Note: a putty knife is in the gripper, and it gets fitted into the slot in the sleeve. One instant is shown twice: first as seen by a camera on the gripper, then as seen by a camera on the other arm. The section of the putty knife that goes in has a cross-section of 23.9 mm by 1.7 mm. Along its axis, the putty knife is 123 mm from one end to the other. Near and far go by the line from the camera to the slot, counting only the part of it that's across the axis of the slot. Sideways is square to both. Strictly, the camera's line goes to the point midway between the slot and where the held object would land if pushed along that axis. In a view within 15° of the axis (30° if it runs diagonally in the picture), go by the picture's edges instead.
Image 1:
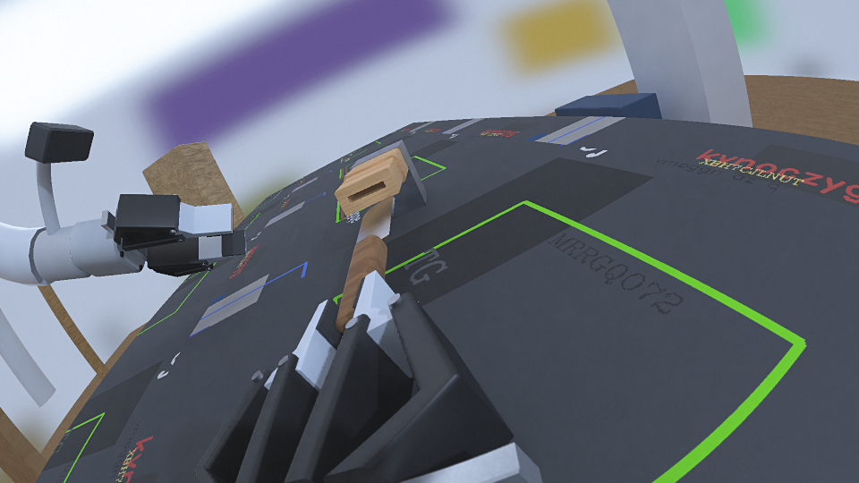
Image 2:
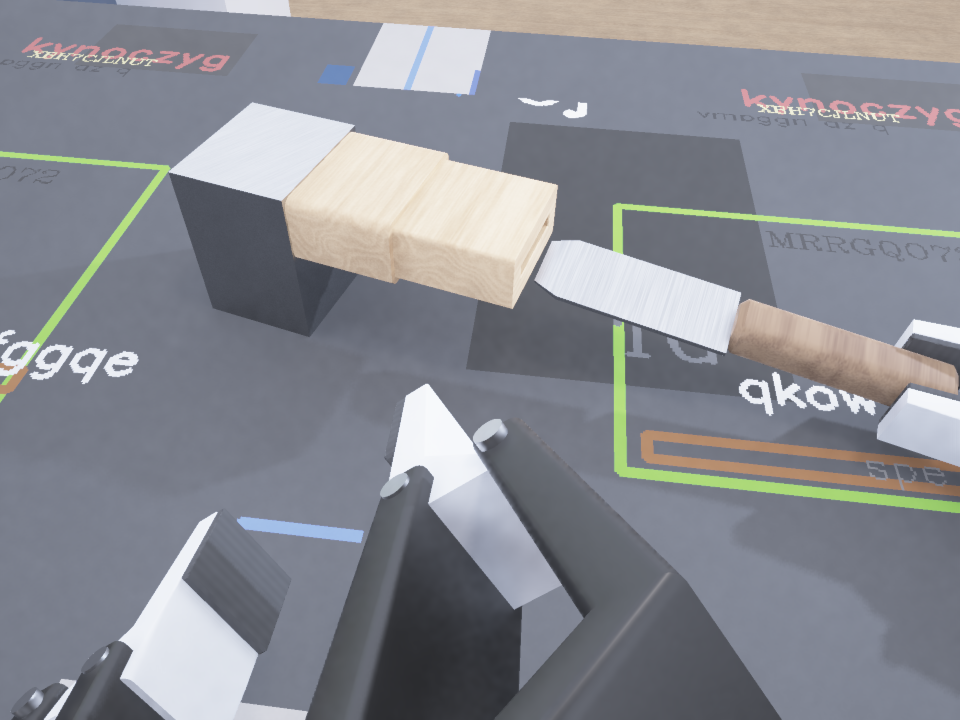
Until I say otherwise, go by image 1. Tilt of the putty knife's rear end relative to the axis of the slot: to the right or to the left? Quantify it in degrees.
right, 5 deg

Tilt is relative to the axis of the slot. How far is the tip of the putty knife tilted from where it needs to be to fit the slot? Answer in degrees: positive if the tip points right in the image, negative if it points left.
-5°

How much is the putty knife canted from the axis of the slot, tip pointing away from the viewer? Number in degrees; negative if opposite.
-3

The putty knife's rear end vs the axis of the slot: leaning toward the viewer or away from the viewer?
away

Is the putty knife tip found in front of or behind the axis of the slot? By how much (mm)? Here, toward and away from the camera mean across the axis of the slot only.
behind, 2 mm

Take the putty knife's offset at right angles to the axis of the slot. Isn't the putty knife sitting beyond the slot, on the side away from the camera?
Yes

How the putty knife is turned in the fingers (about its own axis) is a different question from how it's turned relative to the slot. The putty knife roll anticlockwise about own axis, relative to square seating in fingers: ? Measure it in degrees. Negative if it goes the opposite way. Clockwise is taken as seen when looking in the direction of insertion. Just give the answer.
0

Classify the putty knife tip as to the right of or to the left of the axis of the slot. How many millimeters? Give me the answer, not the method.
right, 11 mm

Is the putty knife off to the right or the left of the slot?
It's off to the right.

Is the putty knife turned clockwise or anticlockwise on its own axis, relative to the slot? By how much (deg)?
anticlockwise, 10 deg
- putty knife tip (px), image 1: (379, 202)
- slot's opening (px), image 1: (366, 192)
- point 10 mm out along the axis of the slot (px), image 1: (363, 196)
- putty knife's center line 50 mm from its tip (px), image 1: (373, 238)
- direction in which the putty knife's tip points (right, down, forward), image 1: [-0.05, -0.47, 0.88]
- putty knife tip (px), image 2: (543, 261)
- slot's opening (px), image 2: (535, 245)
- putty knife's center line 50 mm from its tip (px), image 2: (699, 312)
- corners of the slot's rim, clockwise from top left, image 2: (549, 214), (548, 226), (520, 278), (521, 265)
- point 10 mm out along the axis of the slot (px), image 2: (567, 253)
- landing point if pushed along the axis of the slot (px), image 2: (538, 259)
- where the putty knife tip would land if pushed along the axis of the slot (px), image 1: (380, 202)

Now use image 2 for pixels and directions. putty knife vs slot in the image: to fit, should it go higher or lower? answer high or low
high

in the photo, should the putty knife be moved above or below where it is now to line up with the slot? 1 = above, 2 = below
1
